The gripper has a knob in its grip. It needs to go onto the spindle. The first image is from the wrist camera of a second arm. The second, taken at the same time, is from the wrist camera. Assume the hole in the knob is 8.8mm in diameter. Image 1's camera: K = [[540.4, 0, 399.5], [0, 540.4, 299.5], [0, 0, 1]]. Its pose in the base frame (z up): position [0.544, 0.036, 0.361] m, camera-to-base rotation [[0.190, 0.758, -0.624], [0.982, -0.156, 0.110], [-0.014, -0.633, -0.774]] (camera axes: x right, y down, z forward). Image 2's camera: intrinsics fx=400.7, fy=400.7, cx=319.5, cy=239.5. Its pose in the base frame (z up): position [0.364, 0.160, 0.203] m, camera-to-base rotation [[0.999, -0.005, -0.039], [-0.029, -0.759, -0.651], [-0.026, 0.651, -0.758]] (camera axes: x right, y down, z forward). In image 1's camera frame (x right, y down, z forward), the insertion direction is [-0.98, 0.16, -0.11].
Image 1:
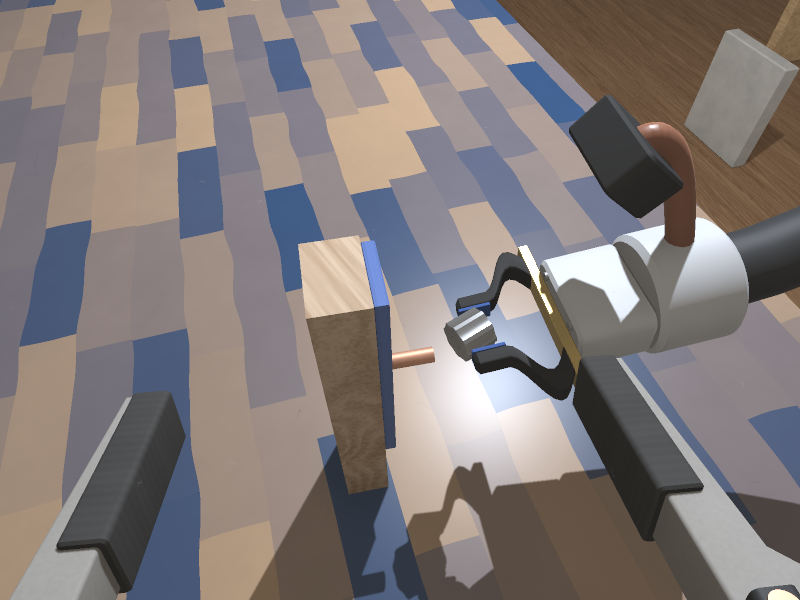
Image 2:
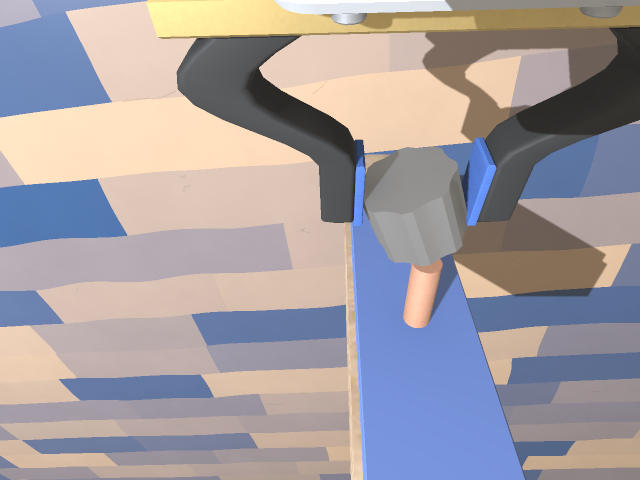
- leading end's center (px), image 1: (455, 342)
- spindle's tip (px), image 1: (433, 354)
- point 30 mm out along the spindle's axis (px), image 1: (487, 345)
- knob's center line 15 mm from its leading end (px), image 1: (478, 329)
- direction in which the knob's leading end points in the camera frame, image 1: [-0.84, 0.47, -0.25]
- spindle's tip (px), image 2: (427, 262)
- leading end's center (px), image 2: (422, 231)
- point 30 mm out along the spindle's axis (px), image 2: (445, 171)
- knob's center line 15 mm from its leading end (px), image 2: (408, 189)
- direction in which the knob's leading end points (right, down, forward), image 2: [0.39, 0.64, 0.66]
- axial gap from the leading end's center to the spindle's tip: 13 mm
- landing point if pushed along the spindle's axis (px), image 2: (416, 267)
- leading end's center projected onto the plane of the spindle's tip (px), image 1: (431, 347)
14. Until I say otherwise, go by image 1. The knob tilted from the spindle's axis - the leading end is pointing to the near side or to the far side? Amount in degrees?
near side, 7 deg
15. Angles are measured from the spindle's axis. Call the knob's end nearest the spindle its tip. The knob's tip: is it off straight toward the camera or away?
Toward, by 7°.
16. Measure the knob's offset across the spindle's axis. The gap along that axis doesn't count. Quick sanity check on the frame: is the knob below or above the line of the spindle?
Above
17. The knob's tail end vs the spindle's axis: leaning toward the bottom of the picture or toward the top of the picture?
up
